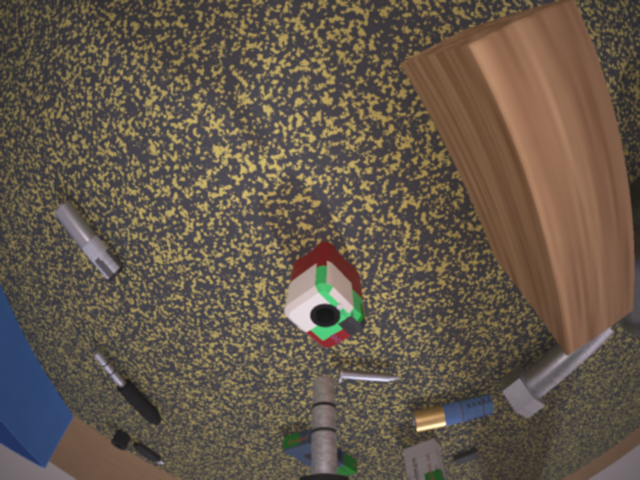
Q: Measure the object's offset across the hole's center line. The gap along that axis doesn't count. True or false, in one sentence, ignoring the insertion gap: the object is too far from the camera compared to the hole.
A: True, it is too far from the camera.
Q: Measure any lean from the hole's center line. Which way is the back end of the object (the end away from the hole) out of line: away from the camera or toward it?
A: Away from the camera
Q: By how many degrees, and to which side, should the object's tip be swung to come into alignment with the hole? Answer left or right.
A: 2 degrees, right
